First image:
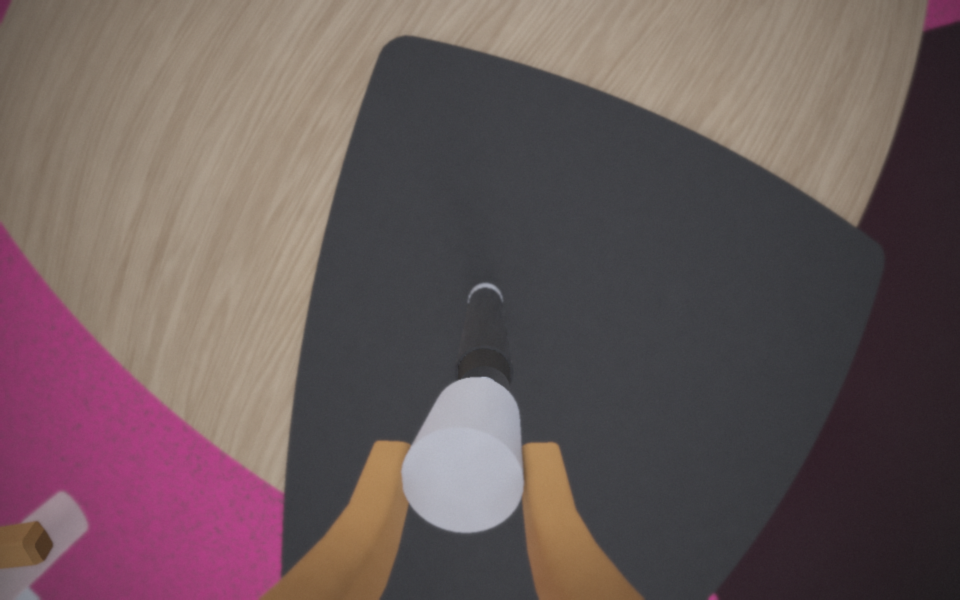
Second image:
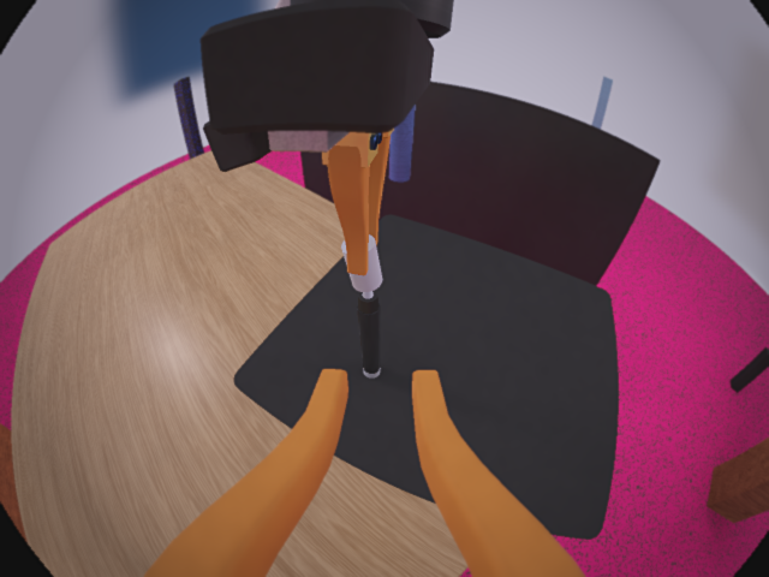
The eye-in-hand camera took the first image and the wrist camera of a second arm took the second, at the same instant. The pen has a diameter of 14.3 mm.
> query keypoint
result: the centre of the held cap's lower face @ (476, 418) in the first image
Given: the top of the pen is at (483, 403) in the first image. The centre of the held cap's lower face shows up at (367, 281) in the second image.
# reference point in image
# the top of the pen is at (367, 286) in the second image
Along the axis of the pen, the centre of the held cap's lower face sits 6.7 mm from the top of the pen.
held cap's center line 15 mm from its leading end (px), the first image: (469, 446)
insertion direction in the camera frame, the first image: [0.00, -0.22, 0.98]
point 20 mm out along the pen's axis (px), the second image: (366, 262)
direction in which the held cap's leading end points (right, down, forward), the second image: [0.11, 0.69, 0.71]
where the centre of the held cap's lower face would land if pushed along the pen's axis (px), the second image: (367, 288)
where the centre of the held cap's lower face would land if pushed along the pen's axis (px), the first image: (476, 404)
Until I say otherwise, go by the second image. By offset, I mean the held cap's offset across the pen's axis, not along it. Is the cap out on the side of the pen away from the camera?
No
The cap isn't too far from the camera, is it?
No, it isn't.
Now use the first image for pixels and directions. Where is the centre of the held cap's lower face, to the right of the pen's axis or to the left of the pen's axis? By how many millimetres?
1.6 mm left
